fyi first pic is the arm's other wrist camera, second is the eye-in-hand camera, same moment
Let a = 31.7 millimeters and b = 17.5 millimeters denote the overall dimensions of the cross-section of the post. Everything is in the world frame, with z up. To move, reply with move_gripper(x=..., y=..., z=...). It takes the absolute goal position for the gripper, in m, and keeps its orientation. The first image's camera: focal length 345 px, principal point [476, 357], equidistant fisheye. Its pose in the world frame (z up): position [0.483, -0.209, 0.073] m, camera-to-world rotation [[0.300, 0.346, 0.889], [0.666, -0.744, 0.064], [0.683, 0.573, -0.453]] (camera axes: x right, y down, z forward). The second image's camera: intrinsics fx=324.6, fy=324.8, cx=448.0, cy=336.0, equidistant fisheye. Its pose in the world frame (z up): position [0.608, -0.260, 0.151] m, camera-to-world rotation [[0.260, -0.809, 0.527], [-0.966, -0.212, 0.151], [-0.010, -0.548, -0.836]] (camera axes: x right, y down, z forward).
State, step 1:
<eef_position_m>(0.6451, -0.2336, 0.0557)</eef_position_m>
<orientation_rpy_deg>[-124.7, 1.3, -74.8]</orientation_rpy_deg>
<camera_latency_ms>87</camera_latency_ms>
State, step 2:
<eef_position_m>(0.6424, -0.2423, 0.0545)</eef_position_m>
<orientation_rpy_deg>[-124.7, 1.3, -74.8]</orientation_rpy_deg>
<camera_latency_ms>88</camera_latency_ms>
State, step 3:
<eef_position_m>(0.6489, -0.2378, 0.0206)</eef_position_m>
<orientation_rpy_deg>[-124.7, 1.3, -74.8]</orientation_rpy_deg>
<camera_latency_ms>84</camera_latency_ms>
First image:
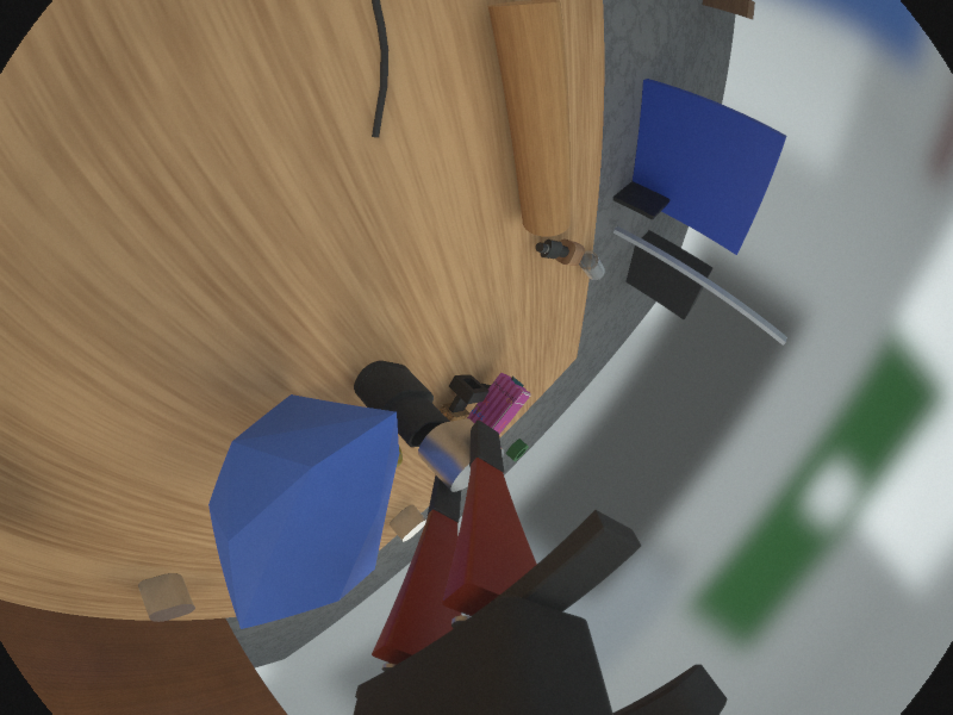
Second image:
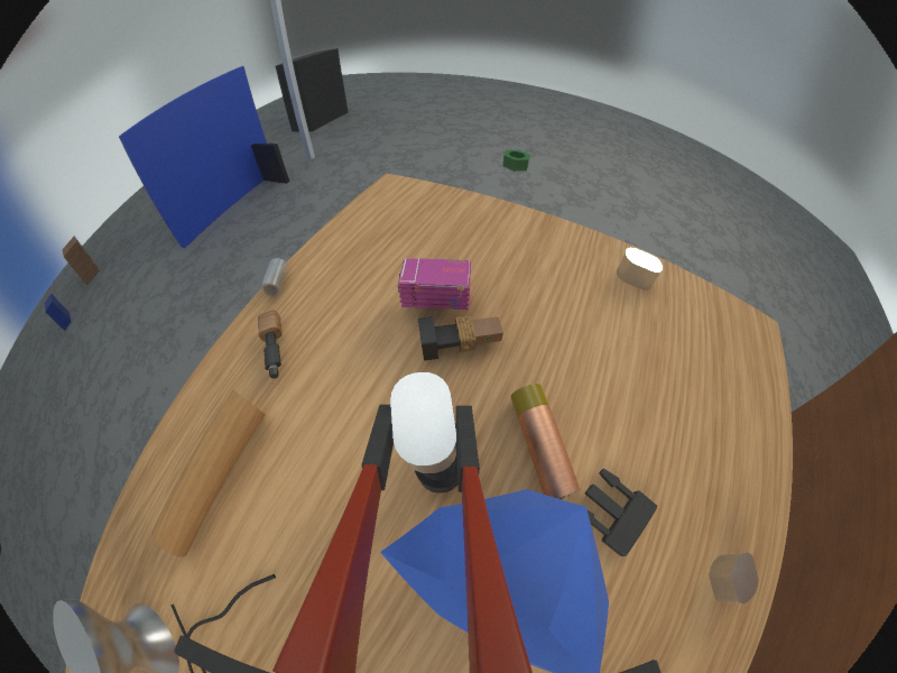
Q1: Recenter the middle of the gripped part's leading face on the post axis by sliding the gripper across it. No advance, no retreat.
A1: move_gripper(x=0.6473, y=-0.2418, z=0.0206)
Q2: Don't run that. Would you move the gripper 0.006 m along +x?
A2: move_gripper(x=0.6549, y=-0.2378, z=0.0206)
